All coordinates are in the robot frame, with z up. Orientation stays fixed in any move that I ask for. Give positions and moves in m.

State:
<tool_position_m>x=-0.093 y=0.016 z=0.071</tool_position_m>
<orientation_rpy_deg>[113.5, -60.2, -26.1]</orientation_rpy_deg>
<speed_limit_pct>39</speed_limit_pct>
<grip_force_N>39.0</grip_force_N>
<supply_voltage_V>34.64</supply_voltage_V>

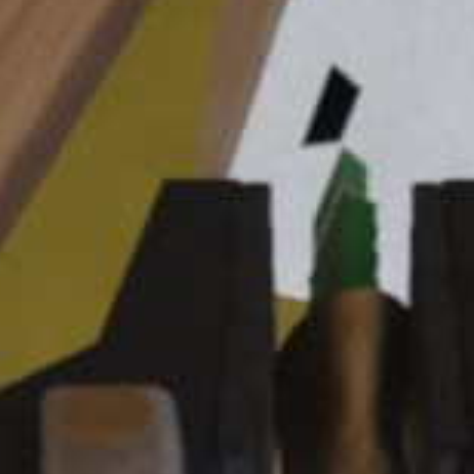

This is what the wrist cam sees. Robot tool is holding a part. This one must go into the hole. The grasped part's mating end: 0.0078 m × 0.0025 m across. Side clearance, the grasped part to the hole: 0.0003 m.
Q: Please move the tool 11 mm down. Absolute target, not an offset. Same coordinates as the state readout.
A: x=-0.093 y=0.016 z=0.060
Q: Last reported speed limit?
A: 39%
